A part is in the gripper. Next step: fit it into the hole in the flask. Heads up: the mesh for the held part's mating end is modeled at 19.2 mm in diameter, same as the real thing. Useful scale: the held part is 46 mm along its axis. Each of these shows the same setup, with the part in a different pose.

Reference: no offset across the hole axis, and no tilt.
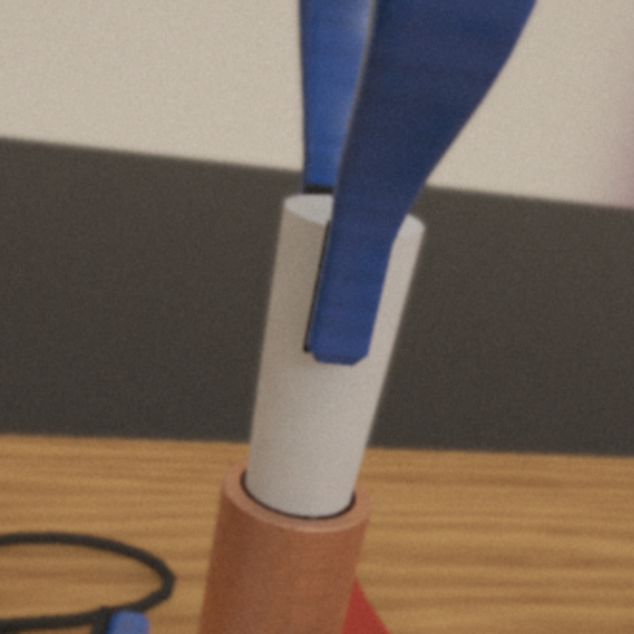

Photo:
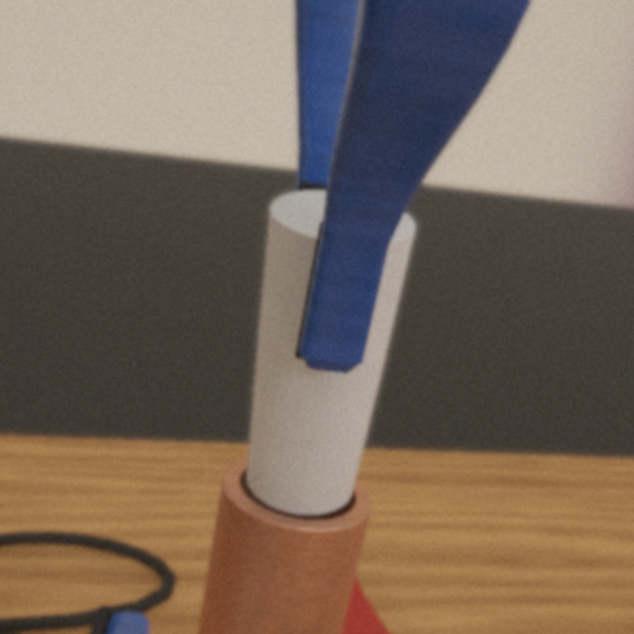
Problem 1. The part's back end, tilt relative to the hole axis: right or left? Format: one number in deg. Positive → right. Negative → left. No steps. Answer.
-1.9

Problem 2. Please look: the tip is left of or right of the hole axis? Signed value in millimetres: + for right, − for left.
+0.1
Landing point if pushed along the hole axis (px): (298, 488)
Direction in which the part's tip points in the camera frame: [-0.10, 0.82, 0.57]

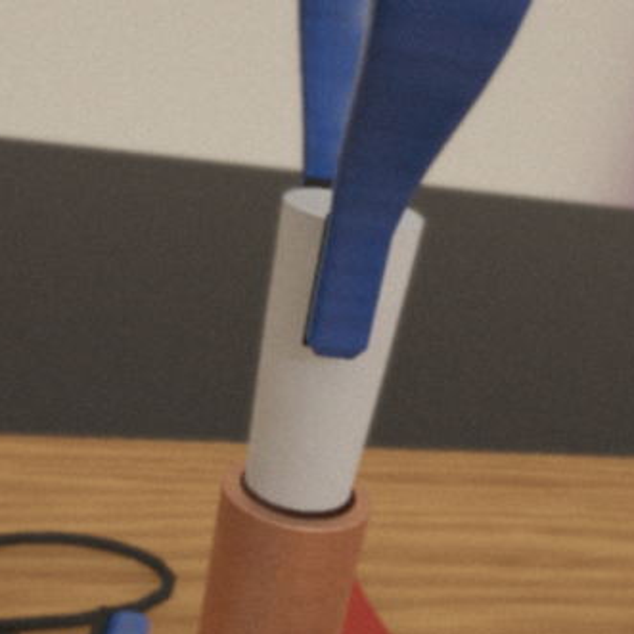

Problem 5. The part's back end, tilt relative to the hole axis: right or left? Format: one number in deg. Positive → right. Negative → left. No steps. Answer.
0.0

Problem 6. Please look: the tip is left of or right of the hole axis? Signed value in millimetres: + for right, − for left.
-0.3
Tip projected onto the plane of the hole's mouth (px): (296, 488)
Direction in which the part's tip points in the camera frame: [-0.15, 0.87, 0.46]

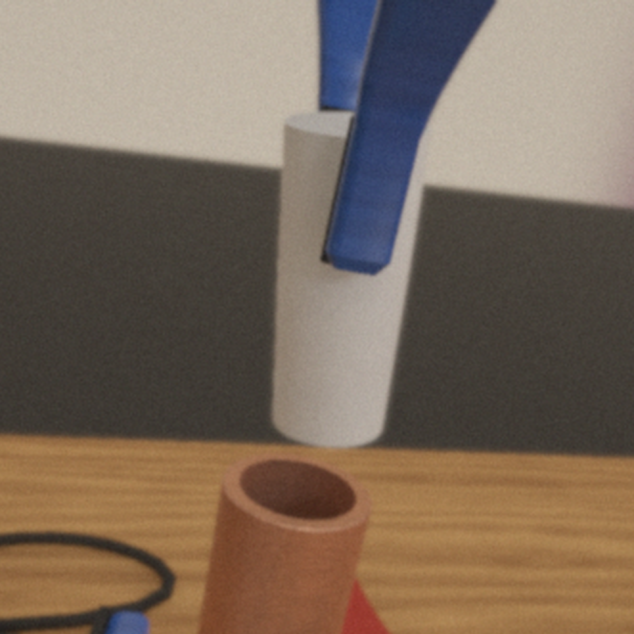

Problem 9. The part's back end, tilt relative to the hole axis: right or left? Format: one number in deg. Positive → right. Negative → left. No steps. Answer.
-5.6

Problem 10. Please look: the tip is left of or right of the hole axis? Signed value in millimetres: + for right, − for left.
+2.5
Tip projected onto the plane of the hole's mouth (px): (312, 489)
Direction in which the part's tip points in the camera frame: [-0.05, 0.88, 0.48]

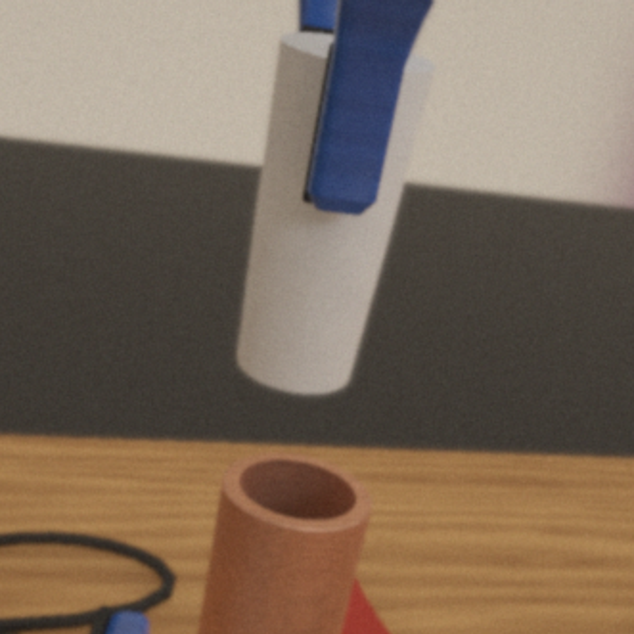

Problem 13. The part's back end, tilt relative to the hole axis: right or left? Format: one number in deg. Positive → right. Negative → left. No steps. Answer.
+0.9

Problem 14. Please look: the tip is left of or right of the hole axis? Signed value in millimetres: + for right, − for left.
-4.5
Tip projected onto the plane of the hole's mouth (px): (269, 489)
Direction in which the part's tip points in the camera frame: [-0.16, 0.83, 0.53]

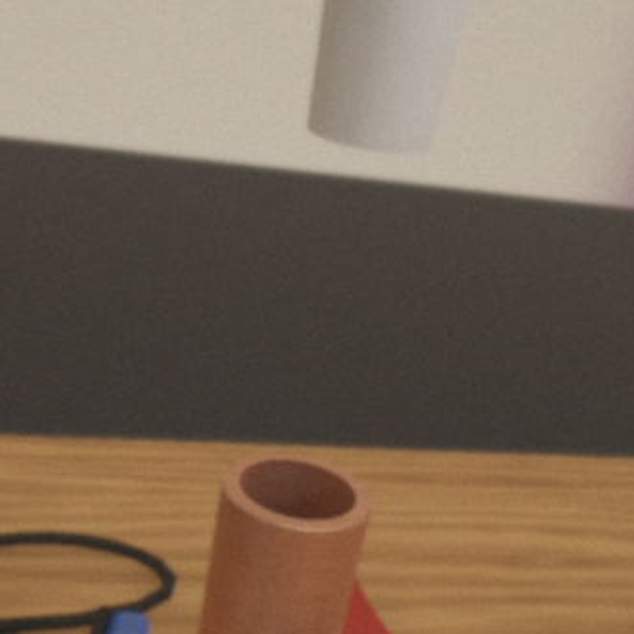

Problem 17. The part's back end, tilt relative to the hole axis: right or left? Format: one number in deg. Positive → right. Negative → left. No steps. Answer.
-0.2

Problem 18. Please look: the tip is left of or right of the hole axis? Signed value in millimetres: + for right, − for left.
-0.3
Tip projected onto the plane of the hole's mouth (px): (297, 482)
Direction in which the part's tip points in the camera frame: [-0.14, 0.85, 0.51]
